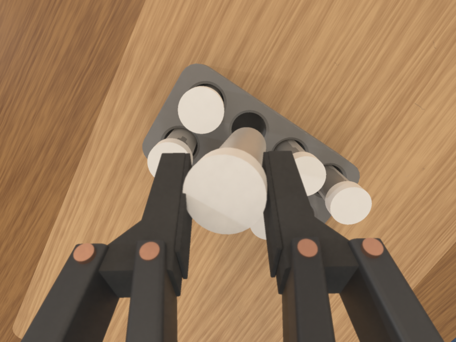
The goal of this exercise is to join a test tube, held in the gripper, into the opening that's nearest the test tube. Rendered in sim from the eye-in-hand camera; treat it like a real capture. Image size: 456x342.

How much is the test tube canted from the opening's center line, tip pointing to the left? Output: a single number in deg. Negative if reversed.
-9
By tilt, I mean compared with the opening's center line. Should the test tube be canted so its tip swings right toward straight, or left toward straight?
Left
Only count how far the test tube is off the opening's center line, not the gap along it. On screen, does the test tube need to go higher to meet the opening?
No
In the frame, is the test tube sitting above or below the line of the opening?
Above
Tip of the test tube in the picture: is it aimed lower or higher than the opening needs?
lower
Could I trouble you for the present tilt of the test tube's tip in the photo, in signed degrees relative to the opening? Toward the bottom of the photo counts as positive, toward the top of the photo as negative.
+3°
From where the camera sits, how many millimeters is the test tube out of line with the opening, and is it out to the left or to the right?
5 mm, to the left
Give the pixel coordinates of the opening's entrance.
[249, 130]
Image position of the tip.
[246, 146]
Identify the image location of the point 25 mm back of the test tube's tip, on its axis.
[241, 157]
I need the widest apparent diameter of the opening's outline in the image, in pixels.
35 px
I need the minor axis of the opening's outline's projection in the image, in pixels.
34 px
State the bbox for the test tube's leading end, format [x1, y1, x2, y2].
[229, 129, 264, 163]
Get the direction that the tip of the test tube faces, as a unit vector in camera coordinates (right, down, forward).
[0.15, -0.27, 0.95]
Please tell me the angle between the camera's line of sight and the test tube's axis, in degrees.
12°
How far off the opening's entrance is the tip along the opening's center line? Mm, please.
Can't tell exactly from nearly end-on: probably 31 to 51 mm. A look from the side would help.
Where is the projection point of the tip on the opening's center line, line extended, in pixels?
[256, 148]
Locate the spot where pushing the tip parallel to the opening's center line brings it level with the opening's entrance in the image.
[241, 128]
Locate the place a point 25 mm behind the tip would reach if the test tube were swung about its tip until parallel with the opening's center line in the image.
[250, 160]
